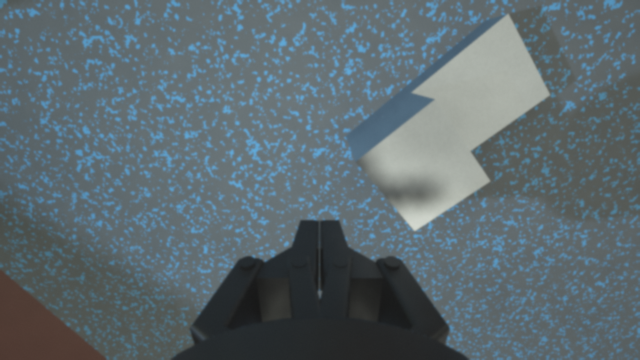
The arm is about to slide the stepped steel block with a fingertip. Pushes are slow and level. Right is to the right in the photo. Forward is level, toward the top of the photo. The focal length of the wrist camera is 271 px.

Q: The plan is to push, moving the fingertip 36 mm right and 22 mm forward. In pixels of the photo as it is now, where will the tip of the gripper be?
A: [417, 190]

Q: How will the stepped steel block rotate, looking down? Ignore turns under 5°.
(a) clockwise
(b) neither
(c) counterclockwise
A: c

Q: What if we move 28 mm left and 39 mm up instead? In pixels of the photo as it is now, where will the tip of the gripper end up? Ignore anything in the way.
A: [215, 326]

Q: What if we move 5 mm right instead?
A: [333, 240]
